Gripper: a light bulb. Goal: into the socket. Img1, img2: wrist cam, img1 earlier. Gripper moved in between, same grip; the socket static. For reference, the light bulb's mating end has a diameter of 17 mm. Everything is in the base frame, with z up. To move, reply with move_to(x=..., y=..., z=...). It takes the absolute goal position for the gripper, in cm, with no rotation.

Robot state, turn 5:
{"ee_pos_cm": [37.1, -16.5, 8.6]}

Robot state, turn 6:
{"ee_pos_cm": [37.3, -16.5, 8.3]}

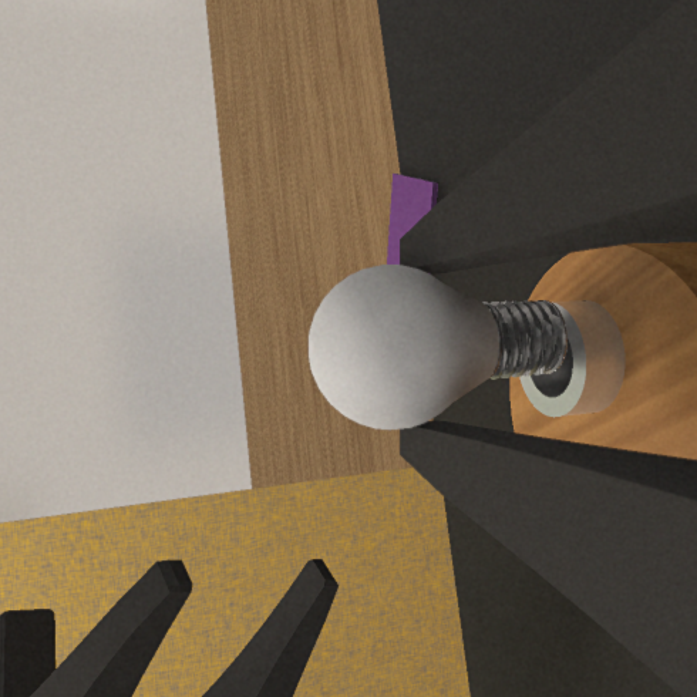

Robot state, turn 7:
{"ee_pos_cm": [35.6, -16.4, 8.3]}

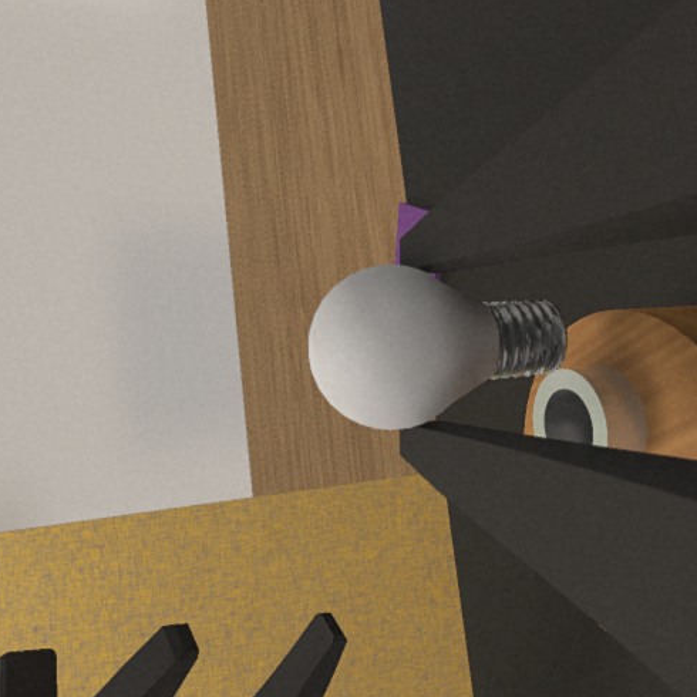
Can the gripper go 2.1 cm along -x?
move_to(x=33.5, y=-16.4, z=8.3)
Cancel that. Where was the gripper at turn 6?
[37.3, -16.5, 8.3]
